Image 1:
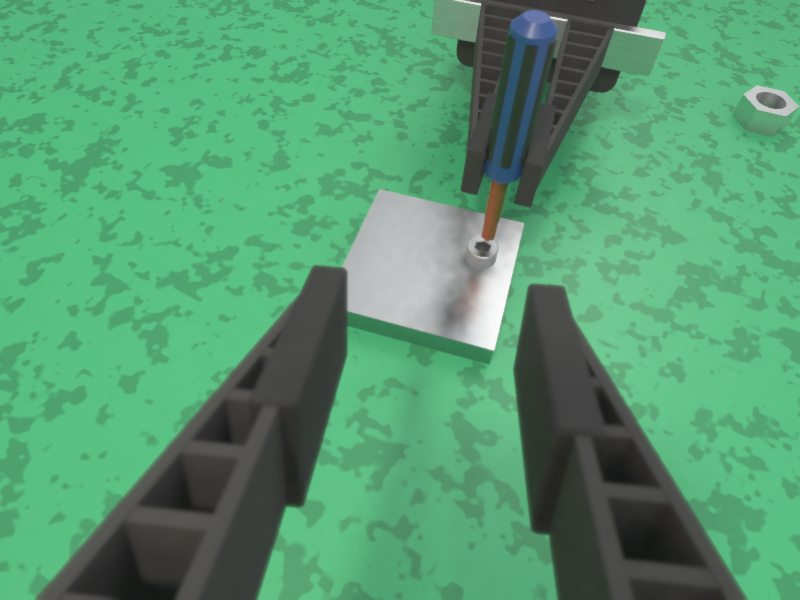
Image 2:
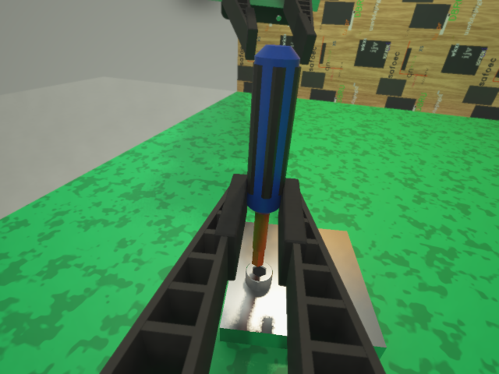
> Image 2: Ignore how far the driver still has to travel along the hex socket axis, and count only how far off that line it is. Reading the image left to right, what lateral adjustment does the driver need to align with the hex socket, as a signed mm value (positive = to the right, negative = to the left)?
+1 mm
